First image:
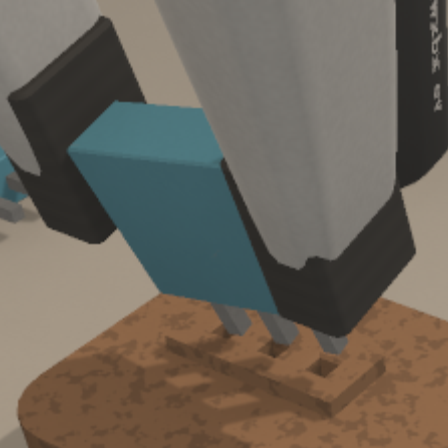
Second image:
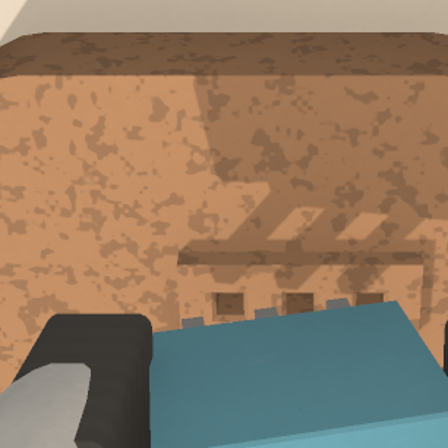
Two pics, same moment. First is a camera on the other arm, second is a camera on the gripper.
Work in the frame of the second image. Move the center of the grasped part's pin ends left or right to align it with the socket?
right
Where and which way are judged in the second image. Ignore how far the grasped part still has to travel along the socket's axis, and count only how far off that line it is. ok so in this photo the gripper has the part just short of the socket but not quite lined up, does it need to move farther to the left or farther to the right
farther to the right
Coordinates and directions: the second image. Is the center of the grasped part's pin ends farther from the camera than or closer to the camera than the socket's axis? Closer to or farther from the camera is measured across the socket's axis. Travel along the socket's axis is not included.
closer
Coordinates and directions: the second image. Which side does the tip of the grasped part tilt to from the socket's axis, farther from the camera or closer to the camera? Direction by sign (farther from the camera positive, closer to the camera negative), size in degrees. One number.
15.6
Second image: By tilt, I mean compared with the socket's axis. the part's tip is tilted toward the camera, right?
no
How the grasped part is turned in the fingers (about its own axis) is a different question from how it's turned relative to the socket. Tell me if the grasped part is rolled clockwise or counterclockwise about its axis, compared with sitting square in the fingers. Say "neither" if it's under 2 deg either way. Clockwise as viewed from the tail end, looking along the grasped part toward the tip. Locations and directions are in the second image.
counterclockwise
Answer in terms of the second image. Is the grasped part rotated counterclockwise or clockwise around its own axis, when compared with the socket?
counterclockwise
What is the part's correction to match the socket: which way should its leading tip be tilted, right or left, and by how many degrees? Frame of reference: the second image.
Right, 8.8 degrees
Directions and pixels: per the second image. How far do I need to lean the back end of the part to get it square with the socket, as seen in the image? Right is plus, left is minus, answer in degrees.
-8.8°
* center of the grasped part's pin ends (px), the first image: [287, 337]
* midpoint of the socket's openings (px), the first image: [273, 345]
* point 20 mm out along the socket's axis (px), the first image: [252, 210]
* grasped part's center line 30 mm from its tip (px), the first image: [177, 147]
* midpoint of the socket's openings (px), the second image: [299, 307]
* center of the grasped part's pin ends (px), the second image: [265, 318]
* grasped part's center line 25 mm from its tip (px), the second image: [302, 437]
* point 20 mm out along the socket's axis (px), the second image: [300, 440]
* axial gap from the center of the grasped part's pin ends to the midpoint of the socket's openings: 3.4 mm
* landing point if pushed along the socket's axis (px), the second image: [266, 299]
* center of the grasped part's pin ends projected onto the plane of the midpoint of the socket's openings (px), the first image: [290, 358]
